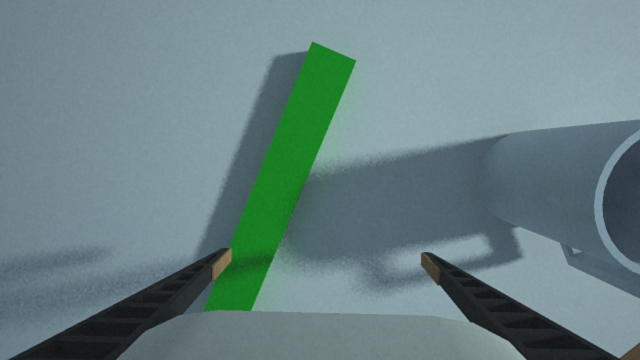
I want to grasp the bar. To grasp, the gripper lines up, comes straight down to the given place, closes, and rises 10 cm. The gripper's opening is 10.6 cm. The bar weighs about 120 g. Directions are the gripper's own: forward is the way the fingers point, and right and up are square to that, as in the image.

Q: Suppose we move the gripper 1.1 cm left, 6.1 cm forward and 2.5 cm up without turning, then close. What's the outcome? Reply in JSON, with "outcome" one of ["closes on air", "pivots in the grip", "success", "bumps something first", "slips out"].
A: {"outcome": "success"}
